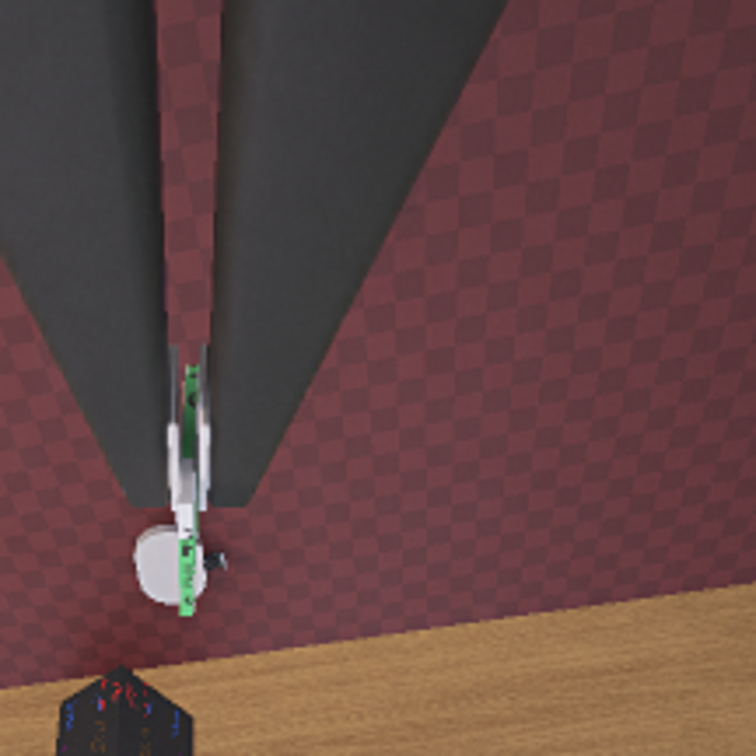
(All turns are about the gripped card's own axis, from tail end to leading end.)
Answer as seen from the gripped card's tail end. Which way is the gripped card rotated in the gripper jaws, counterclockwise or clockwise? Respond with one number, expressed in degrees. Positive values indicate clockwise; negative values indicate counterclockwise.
3
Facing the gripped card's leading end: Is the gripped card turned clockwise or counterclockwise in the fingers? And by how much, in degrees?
counterclockwise, 3°
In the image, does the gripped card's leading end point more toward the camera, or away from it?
away
